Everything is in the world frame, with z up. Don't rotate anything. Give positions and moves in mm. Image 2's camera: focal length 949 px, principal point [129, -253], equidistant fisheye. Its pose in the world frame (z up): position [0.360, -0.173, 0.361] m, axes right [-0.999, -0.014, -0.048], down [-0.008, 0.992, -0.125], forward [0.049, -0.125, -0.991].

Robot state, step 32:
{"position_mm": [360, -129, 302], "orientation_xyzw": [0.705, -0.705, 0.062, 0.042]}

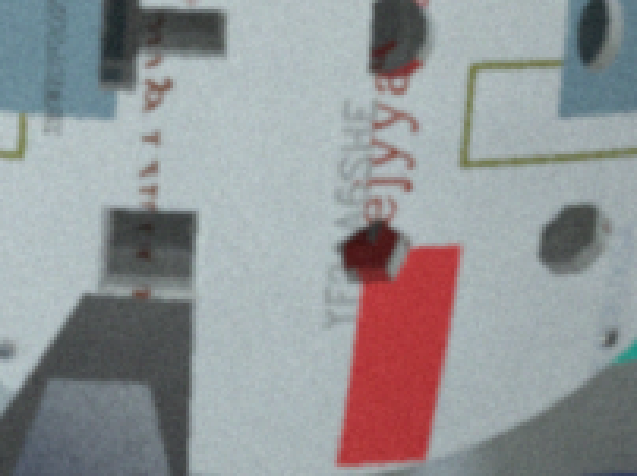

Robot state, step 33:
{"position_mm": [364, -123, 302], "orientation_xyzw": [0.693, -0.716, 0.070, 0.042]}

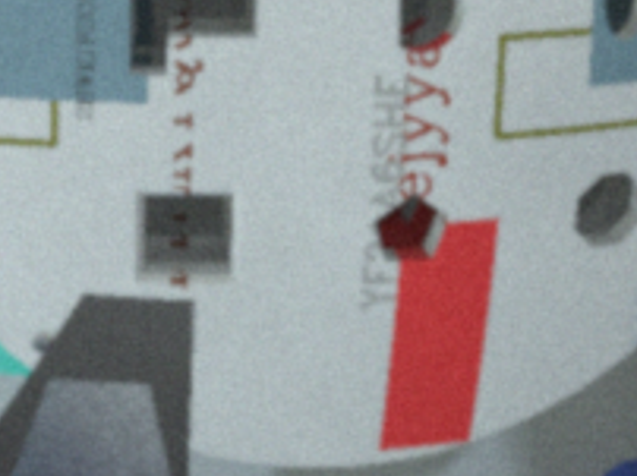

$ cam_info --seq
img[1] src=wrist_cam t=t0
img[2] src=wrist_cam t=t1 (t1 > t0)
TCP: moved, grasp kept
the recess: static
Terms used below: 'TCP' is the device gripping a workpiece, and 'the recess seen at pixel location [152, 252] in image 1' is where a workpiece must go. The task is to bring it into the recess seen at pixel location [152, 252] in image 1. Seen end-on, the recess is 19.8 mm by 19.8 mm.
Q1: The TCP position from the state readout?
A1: [364, -123, 302]
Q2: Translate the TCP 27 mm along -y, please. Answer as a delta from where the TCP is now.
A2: [0, -27, 0]
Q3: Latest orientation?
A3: [0.693, -0.716, 0.070, 0.042]
